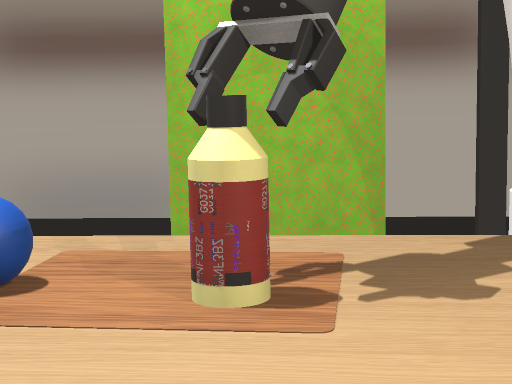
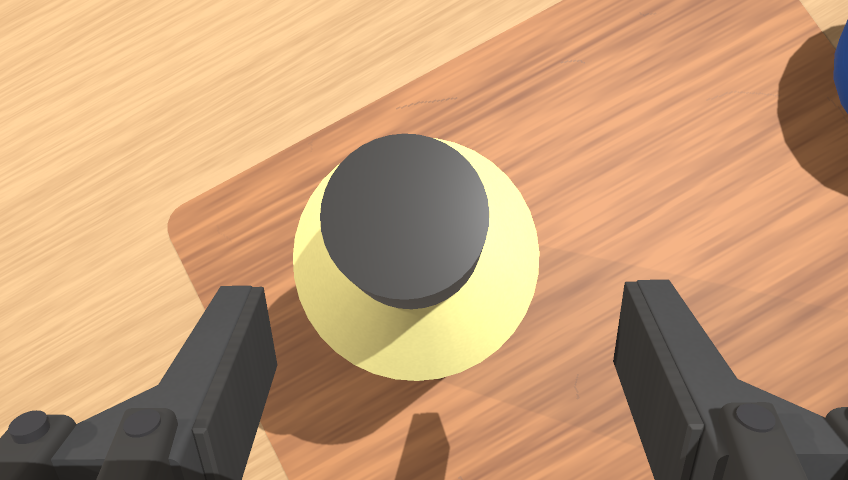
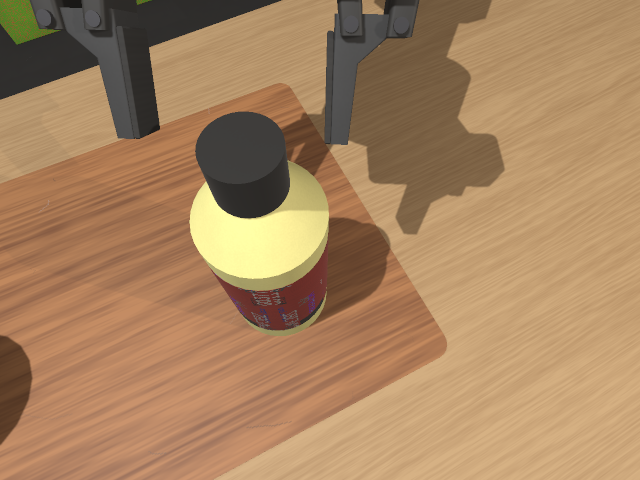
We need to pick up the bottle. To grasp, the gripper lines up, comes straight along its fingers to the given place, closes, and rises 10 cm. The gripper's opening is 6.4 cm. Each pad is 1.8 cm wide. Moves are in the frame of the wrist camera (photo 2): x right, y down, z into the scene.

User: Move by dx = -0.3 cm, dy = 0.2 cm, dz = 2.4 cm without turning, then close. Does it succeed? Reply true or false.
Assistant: false

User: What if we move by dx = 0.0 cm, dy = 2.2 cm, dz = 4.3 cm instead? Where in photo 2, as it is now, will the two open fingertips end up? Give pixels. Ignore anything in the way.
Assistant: (310, 390) and (567, 387)

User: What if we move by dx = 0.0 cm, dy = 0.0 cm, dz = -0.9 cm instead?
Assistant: (259, 333) and (633, 328)

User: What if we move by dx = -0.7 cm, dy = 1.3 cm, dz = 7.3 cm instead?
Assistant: (304, 337) and (522, 334)
